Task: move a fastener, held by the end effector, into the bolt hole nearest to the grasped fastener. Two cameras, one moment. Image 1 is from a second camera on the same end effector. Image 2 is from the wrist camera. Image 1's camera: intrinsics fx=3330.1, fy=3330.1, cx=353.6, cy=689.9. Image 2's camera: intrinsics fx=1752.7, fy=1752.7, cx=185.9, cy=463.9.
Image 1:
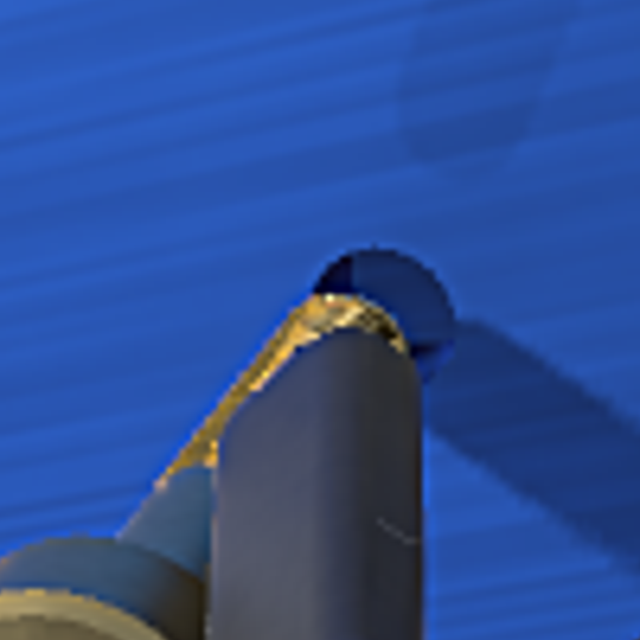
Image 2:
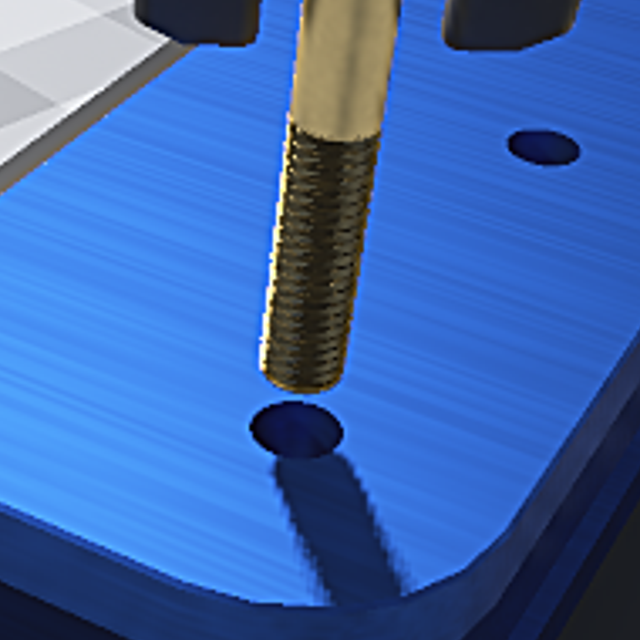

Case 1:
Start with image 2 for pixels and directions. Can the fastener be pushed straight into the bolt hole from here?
Yes. It's lined up and straight, so push it straight in.
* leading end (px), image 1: x=345, y=358
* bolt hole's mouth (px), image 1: x=381, y=322
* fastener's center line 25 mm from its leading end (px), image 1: x=177, y=590
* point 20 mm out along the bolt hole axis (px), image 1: x=244, y=488
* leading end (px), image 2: x=301, y=370
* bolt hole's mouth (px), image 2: x=296, y=429
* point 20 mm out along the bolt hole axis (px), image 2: x=322, y=185
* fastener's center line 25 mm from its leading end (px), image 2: x=346, y=42
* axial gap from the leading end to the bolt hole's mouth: 5.1 mm
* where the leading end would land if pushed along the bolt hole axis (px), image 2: x=295, y=427
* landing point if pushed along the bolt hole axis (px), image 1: x=377, y=319
